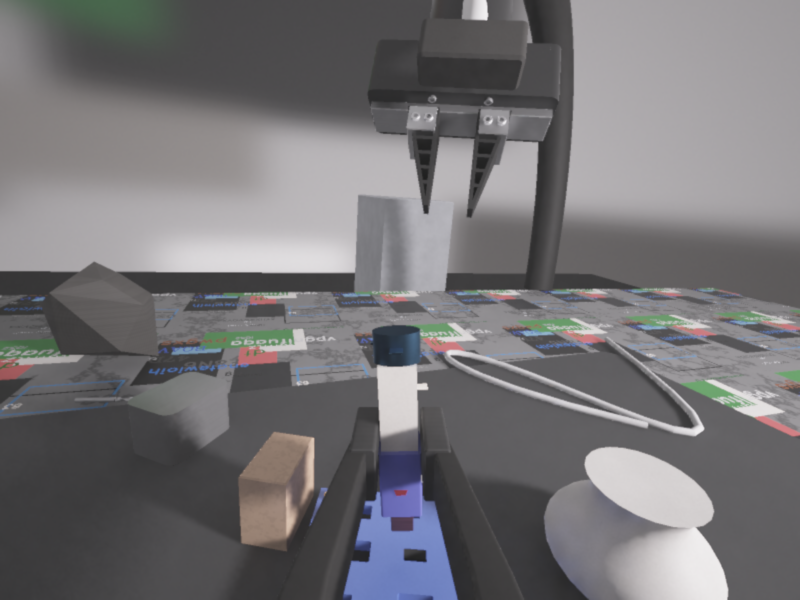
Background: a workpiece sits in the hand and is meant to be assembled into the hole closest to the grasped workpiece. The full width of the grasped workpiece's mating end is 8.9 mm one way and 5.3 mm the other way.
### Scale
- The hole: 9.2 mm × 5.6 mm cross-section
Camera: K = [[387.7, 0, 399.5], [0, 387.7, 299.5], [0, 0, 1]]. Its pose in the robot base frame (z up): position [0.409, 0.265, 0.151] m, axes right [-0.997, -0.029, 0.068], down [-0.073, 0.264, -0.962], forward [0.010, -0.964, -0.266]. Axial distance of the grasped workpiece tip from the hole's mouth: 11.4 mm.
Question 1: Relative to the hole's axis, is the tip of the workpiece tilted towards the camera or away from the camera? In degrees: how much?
Away, 1°
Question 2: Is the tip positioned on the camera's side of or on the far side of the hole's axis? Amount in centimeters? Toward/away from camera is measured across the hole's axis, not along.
Far side, 0.20 cm
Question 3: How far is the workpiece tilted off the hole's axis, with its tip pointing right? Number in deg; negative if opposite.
5
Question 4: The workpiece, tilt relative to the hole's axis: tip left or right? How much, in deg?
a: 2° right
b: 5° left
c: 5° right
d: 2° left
c
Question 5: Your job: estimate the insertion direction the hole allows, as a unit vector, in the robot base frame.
[0.00, 0.00, -1.00]
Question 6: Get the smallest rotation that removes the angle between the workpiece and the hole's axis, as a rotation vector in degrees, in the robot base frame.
[1, -5, 0]
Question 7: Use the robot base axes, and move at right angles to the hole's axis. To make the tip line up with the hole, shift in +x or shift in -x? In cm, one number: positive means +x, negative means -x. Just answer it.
-0.60
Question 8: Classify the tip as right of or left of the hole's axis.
Left
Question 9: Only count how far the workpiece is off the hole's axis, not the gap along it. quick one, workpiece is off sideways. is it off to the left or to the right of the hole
to the left
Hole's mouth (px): (415, 555)
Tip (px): (402, 526)
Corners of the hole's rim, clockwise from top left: (403, 548), (426, 549), (426, 562), (403, 560)
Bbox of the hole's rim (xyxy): [403, 548, 426, 562]
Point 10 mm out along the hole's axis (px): (417, 535)
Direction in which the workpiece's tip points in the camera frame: [0.03, 0.96, 0.27]
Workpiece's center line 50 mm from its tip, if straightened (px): (411, 415)
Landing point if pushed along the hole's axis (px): (400, 548)
